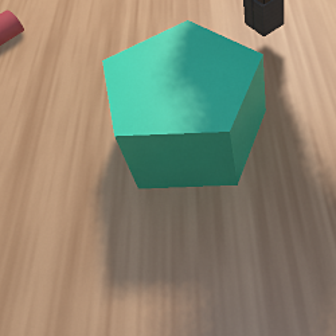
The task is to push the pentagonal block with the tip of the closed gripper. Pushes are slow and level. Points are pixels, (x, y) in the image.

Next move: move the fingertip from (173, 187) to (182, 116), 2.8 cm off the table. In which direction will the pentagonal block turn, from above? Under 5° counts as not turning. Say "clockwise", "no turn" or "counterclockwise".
no turn

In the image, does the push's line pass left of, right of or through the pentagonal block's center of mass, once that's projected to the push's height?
Through it

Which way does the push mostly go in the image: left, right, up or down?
up
